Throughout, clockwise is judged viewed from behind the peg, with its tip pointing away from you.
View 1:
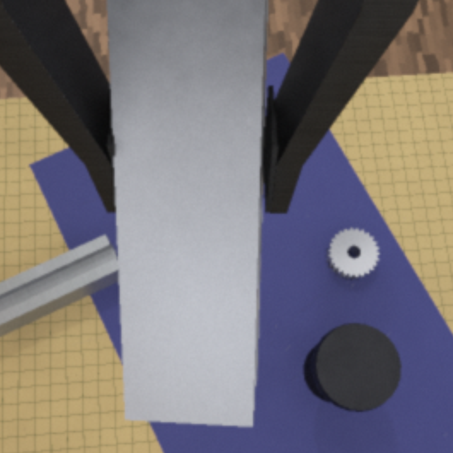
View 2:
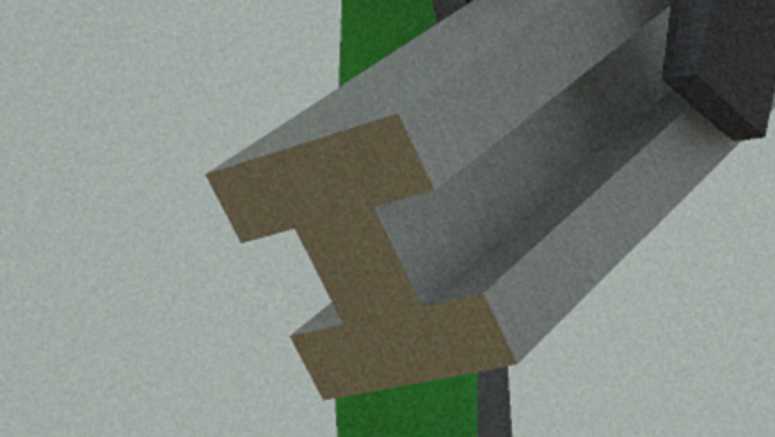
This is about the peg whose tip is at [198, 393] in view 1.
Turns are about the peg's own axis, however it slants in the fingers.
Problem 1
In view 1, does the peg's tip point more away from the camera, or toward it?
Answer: away
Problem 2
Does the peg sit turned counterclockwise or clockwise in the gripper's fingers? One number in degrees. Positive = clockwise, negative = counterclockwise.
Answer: +5.8
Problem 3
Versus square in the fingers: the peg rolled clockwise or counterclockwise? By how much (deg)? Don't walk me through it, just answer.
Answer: 5.8° clockwise
